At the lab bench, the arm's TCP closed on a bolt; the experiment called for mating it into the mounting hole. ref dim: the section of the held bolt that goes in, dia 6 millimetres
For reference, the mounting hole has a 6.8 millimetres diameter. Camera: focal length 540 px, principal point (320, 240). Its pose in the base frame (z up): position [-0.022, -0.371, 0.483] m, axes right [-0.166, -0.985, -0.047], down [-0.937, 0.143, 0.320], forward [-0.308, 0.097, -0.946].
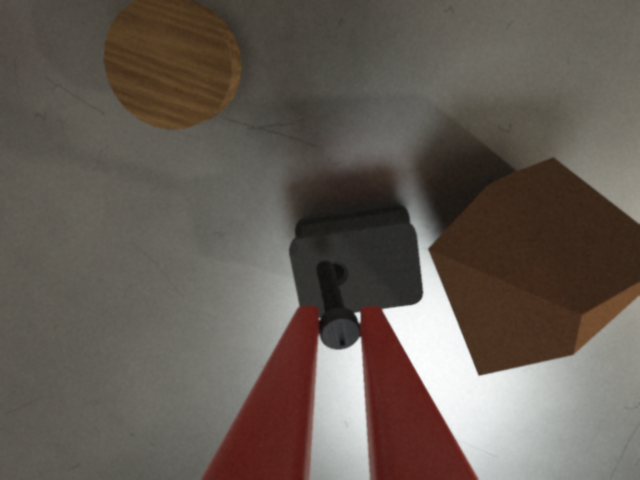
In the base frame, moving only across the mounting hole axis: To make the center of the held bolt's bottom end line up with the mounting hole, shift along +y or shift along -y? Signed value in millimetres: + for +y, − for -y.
-2.2

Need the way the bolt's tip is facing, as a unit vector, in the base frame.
[0.16, 0.13, -0.98]

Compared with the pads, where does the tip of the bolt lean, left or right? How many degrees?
left, 8 degrees

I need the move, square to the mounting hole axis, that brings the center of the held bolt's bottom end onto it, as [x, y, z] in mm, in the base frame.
[-5.7, -2.2, 0.0]

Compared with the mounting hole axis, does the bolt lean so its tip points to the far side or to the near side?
near side

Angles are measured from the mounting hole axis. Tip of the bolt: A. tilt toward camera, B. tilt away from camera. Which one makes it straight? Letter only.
B

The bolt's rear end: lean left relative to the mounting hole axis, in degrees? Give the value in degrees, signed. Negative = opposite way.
-10

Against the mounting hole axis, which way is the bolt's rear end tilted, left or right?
right

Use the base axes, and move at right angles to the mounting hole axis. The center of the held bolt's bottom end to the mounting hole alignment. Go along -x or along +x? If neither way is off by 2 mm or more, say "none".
-x

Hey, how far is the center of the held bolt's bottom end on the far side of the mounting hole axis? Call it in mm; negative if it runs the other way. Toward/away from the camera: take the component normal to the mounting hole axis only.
-5.0

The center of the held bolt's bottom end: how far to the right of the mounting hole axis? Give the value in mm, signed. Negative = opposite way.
-3.5

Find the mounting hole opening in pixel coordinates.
(334, 274)

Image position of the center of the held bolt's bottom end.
(324, 267)

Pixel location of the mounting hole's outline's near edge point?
(335, 265)

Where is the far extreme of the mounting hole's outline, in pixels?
(333, 282)

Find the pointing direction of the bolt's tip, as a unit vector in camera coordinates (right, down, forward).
[-0.11, -0.45, 0.89]

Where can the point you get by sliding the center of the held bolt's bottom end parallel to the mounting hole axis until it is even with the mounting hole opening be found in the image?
(325, 259)

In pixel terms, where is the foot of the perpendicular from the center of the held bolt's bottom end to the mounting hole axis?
(334, 282)
